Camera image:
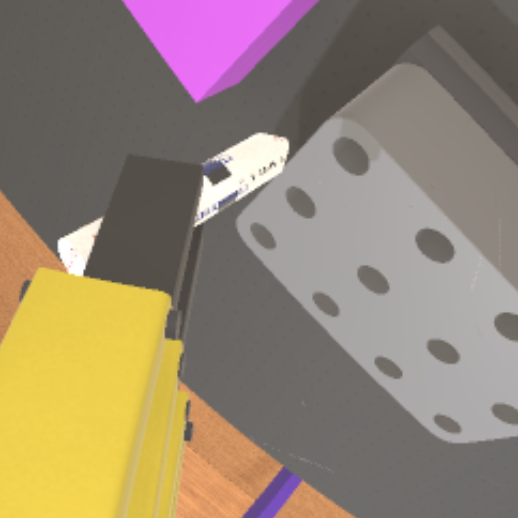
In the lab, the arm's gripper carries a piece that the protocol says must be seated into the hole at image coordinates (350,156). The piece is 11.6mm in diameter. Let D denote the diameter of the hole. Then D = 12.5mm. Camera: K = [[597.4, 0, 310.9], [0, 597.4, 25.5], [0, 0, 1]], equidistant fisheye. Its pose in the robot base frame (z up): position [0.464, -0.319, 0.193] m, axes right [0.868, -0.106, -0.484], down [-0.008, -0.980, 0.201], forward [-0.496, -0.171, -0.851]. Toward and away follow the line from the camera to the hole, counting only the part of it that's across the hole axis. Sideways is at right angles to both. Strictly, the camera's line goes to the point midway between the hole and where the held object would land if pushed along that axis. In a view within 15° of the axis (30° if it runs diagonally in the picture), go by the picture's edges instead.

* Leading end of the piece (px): [283, 143]
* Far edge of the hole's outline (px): [339, 164]
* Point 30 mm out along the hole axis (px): [280, 218]
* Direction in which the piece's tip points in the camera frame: [0.60, -0.24, 0.76]
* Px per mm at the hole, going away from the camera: 2.3
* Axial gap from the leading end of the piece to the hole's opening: 14.4 mm
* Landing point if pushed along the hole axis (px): [317, 117]
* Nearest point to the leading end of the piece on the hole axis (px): [319, 184]
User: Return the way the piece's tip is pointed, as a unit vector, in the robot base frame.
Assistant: [0.14, 0.05, -0.99]
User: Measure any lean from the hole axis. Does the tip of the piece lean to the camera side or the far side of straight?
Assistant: It leans to the far side, by 7°.
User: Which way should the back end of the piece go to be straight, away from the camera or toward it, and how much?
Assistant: Away from the camera, 7 degrees.
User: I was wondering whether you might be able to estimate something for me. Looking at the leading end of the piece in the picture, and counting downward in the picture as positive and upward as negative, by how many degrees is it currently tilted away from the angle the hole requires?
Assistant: +4°
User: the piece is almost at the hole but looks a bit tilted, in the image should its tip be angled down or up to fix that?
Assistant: its tip should be angled up.
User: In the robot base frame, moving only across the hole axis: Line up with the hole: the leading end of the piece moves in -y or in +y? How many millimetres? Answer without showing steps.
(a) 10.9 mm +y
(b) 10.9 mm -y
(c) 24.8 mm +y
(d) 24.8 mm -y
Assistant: b
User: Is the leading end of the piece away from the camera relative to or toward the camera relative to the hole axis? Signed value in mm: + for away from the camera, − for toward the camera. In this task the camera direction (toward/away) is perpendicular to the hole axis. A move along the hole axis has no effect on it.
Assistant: +0.2
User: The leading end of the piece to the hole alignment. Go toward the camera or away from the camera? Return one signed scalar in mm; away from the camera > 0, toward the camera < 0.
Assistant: -0.2
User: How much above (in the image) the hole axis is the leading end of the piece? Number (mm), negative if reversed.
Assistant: +14.2
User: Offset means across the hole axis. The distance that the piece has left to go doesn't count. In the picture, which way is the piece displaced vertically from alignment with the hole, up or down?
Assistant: Up
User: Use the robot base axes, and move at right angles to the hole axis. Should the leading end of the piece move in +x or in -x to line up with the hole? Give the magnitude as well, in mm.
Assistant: +x, 9.2 mm
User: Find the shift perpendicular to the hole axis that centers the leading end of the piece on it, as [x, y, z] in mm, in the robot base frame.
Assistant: [9.2, -10.9, -0.2]
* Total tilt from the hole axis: 8 deg
